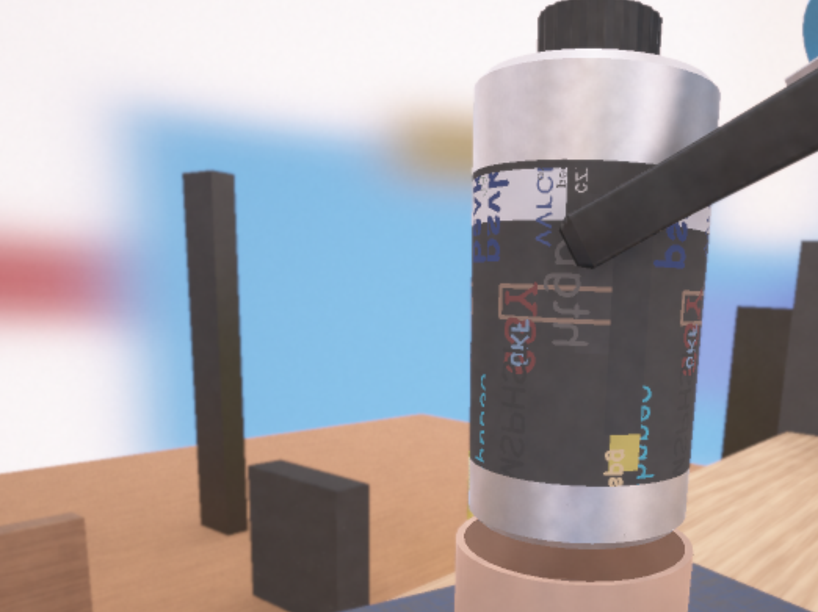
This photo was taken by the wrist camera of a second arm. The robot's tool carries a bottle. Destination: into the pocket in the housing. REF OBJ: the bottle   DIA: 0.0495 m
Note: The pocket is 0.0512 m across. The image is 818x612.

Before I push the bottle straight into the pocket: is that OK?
Yes. It's lined up and straight, so guide it straight in.
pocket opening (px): (574, 537)
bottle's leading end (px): (576, 513)
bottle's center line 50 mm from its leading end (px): (586, 292)
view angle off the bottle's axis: 72°
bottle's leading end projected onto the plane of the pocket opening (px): (575, 537)
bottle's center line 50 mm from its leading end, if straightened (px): (589, 292)
